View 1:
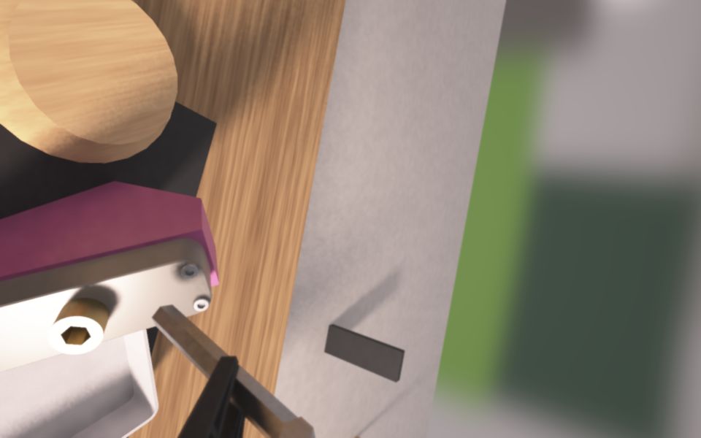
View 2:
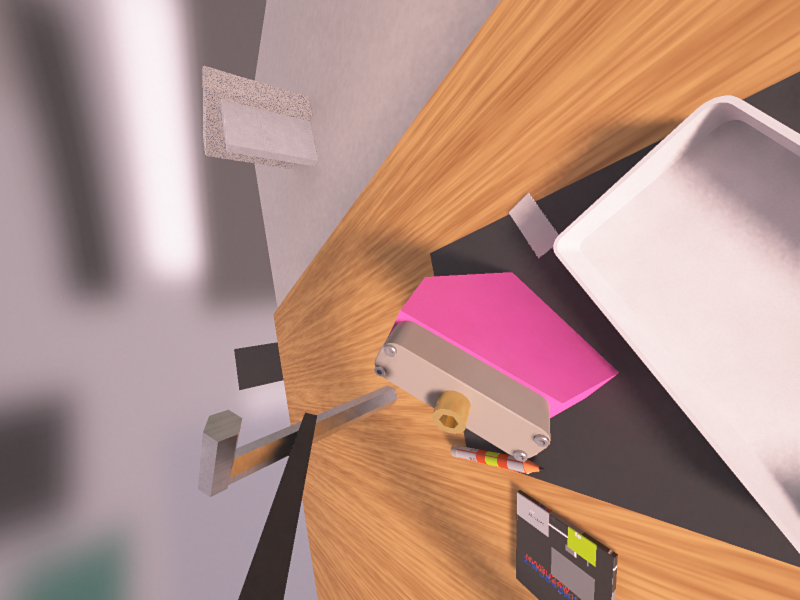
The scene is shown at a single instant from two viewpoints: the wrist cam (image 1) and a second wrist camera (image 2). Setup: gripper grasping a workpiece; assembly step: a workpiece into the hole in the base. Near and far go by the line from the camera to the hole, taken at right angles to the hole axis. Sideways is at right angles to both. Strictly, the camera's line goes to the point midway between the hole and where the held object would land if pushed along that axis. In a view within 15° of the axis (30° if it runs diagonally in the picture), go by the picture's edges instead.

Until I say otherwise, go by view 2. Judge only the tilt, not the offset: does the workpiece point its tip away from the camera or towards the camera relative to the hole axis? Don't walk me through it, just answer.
away

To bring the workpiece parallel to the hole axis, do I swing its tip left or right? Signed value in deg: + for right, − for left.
-27

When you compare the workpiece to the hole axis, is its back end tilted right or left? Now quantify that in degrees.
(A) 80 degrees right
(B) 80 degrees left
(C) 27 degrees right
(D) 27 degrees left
D

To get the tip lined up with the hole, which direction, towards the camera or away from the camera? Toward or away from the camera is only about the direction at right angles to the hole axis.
away

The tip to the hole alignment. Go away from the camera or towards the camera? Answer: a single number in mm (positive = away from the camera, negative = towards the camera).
+3.9

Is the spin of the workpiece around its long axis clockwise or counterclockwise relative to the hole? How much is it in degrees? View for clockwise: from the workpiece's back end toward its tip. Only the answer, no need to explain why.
2 degrees counterclockwise

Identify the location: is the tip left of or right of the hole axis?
left
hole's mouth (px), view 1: (76, 335)
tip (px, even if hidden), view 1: (163, 314)
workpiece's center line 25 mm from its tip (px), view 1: (197, 346)
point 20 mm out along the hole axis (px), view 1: (58, 375)
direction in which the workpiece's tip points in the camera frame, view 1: [-0.77, -0.31, 0.56]
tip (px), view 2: (391, 394)
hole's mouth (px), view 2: (448, 421)
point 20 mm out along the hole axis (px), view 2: (437, 457)
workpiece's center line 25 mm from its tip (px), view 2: (350, 412)
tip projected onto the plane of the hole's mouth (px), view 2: (394, 389)
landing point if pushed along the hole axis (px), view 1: (164, 309)
